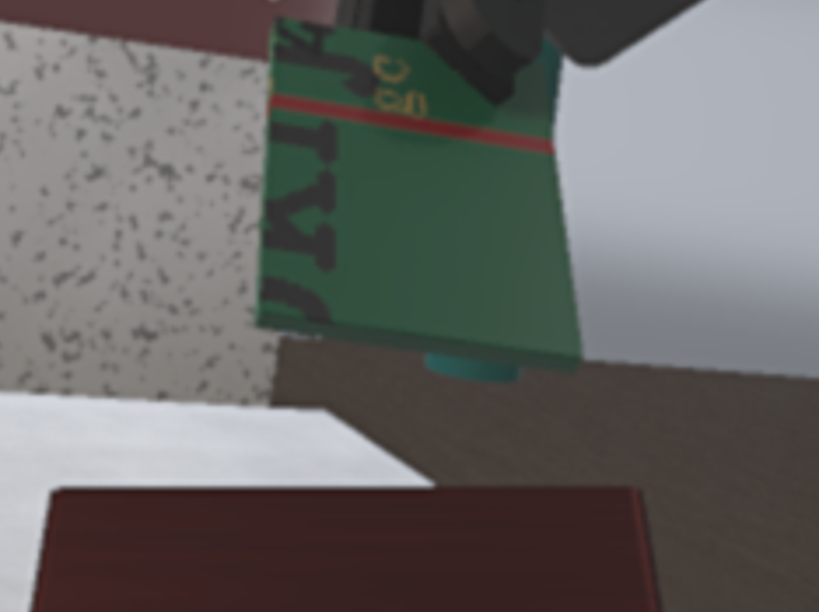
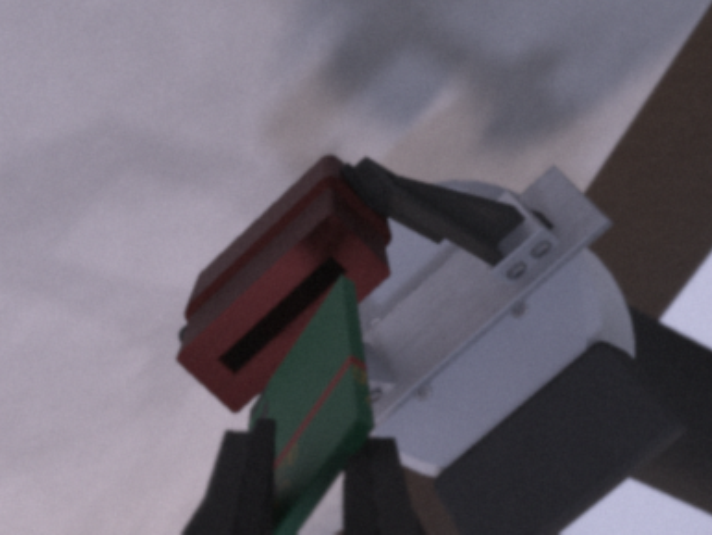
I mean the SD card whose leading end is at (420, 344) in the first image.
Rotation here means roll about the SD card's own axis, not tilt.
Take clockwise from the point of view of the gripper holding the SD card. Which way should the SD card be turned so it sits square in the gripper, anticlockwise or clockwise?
anticlockwise

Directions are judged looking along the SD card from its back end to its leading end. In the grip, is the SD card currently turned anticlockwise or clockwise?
clockwise
